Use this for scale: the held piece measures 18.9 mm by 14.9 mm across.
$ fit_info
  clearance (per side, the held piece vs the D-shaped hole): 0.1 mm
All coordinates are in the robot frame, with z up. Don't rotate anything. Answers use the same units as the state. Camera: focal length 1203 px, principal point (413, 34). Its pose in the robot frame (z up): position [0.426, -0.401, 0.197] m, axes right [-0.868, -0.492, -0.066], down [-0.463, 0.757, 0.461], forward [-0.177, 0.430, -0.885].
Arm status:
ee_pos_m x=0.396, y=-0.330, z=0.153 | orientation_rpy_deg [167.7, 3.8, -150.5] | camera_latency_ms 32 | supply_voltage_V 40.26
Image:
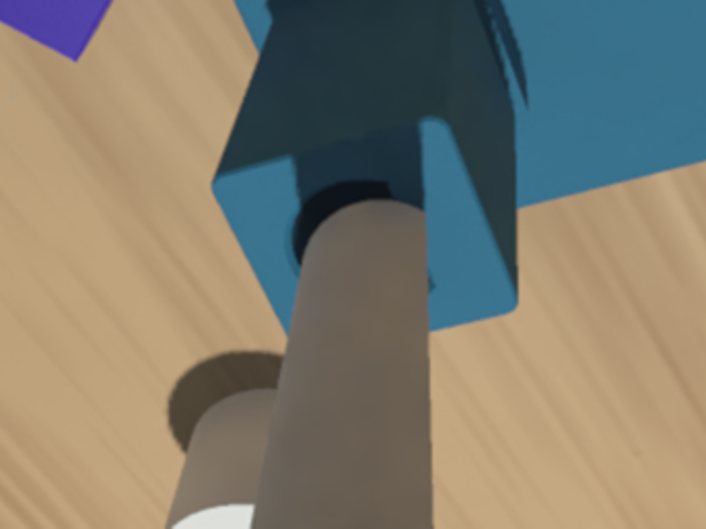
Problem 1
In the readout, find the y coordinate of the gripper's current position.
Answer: -0.330 m
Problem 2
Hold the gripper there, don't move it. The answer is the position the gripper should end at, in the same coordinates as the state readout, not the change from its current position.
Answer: x=0.396, y=-0.330, z=0.153
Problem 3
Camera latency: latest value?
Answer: 32 ms
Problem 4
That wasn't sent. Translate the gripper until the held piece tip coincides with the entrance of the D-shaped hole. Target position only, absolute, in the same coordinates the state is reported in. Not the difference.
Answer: x=0.398, y=-0.329, z=0.149
